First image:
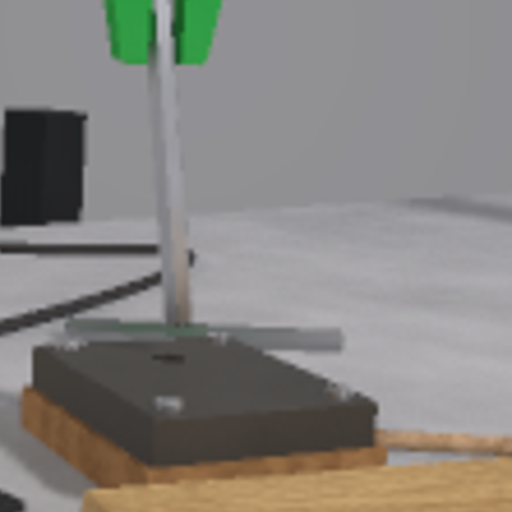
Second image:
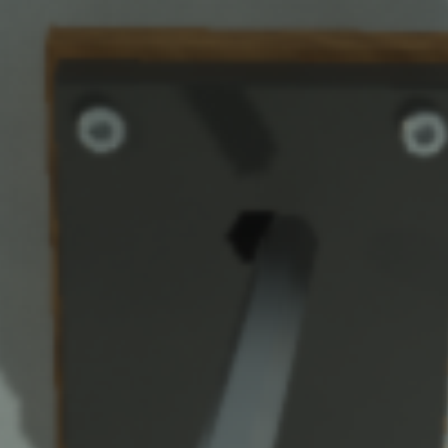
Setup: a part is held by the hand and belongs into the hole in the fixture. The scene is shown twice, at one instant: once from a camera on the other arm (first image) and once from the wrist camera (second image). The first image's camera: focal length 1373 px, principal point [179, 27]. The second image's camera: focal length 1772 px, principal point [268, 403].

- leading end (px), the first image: [179, 322]
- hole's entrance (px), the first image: [168, 357]
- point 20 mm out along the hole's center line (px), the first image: [172, 265]
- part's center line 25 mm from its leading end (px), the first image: [171, 210]
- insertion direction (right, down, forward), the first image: [-0.05, 1.00, -0.02]
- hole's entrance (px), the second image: [257, 236]
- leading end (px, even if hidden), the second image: [290, 237]
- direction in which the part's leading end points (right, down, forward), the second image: [0.11, -0.47, 0.87]
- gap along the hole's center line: 0.0069 m
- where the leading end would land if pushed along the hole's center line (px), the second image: [287, 216]
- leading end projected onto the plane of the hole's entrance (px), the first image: [177, 354]
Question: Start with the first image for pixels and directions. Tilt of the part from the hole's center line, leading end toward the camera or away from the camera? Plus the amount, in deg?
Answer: 6° away
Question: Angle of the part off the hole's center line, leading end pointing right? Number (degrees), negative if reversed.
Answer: 7
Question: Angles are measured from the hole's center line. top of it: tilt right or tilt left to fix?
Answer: right
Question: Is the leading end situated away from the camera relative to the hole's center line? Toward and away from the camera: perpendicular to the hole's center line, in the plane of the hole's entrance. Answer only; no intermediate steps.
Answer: yes
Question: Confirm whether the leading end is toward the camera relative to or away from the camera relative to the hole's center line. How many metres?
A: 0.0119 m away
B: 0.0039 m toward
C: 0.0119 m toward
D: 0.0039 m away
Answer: D
